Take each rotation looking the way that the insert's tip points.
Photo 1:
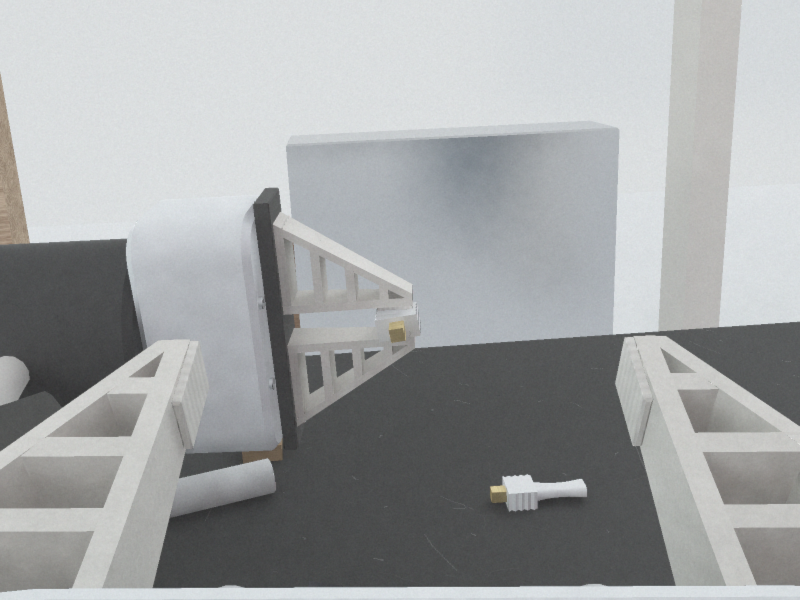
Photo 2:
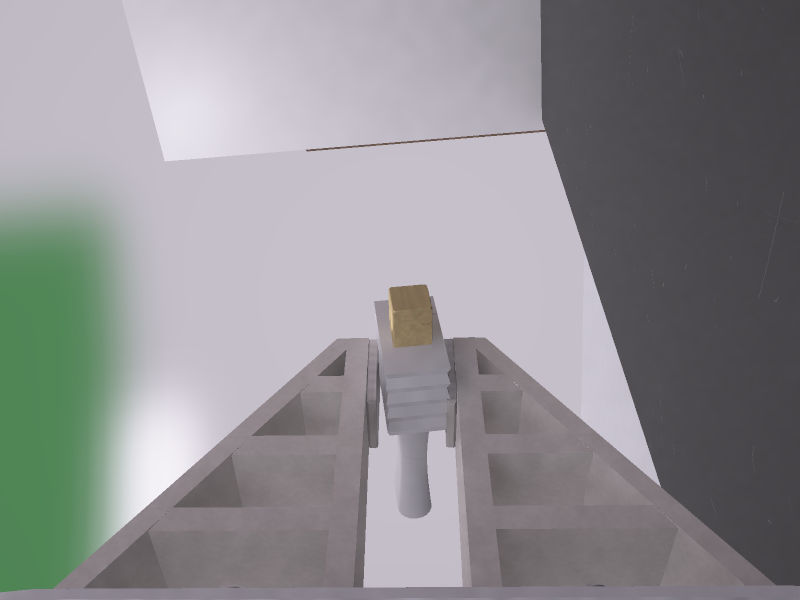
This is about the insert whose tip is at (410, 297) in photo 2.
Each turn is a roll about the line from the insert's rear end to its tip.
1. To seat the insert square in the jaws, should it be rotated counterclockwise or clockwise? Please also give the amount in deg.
Counterclockwise, 7 degrees
